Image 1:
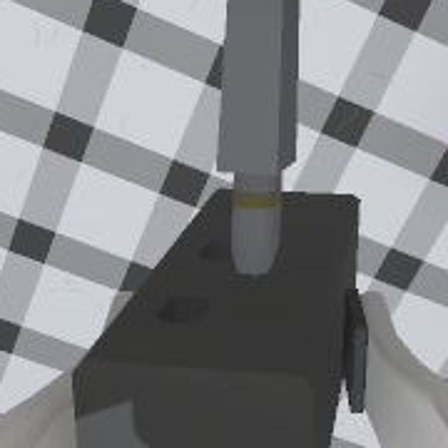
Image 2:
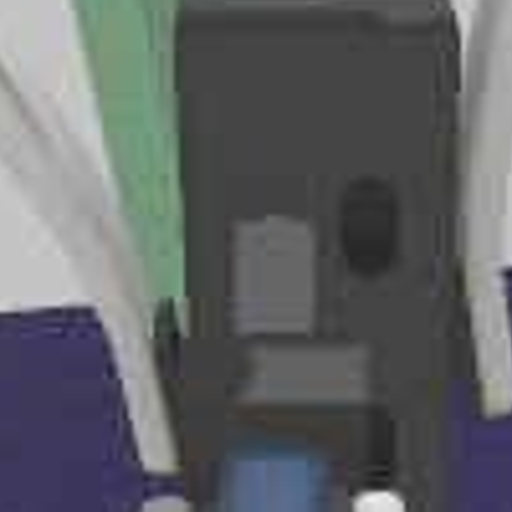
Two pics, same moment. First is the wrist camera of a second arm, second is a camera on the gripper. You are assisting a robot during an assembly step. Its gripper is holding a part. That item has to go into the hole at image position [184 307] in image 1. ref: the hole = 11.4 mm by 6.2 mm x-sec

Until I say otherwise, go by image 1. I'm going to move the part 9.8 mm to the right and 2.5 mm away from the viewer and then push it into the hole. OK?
Not yet. That move goes the wrong way. Swing the part's back end 2° to the left and 7° toward the viewer, pivoting on its tip. Move the part 9.8 mm to the left and 2.5 mm away from the viewer. Then guide it straight in.
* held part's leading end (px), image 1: [254, 268]
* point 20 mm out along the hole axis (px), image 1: [181, 167]
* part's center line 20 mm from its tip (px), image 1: [260, 118]
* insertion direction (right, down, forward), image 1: [0.00, 0.91, 0.41]
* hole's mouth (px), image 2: [369, 228]
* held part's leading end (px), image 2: [277, 247]
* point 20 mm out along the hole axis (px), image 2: [378, 296]
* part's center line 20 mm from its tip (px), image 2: [276, 343]
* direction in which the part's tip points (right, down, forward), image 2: [-0.01, -0.64, 0.77]
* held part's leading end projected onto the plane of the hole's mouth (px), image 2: [277, 226]
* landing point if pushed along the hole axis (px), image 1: [254, 313]
